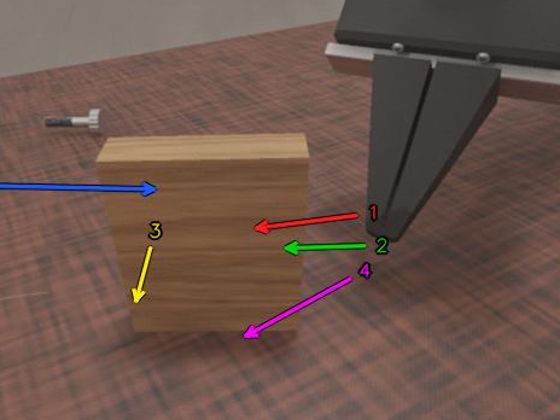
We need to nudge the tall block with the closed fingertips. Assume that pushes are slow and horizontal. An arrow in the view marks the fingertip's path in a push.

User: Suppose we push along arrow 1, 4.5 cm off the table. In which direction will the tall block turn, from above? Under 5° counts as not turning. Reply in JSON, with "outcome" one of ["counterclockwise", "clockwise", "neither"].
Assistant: {"outcome": "neither"}
